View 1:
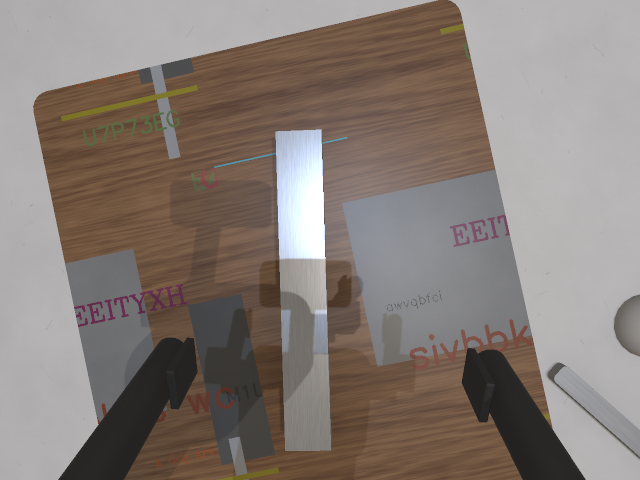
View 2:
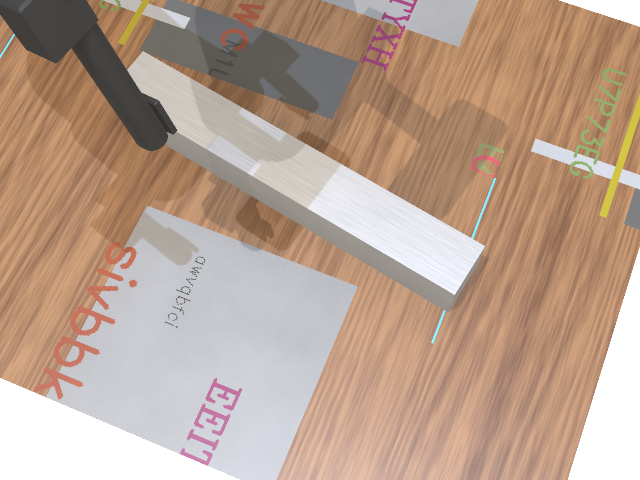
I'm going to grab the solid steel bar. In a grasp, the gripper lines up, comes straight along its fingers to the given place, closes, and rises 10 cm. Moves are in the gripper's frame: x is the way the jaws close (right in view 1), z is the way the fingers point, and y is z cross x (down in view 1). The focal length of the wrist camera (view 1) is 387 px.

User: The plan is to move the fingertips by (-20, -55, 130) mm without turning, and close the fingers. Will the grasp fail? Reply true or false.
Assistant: true
